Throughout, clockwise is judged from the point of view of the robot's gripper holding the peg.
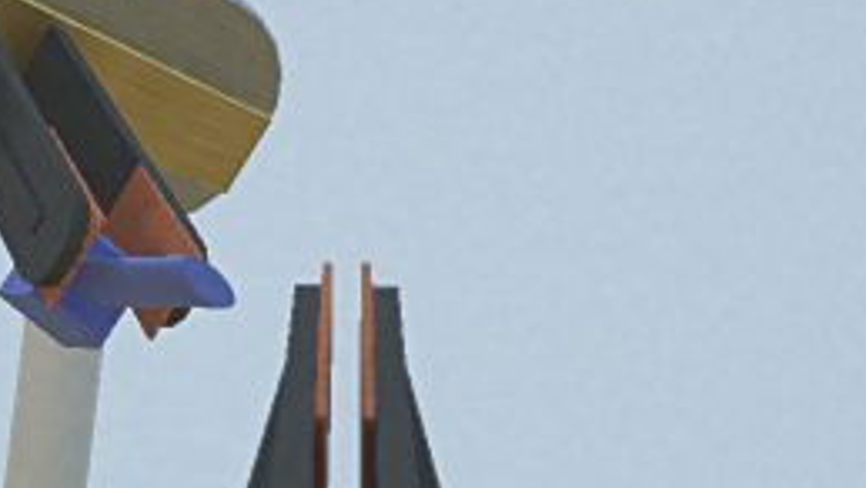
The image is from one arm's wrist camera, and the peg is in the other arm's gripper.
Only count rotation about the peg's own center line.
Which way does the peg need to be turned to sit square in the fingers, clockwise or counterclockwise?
Clockwise
